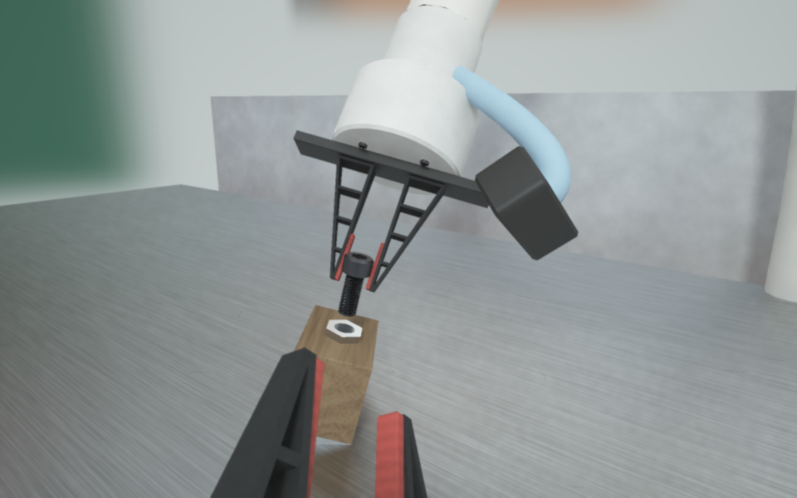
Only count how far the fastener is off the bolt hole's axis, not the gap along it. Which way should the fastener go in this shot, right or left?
It should go right.
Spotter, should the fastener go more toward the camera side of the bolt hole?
No
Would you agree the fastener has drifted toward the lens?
Yes
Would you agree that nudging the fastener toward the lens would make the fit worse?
Yes
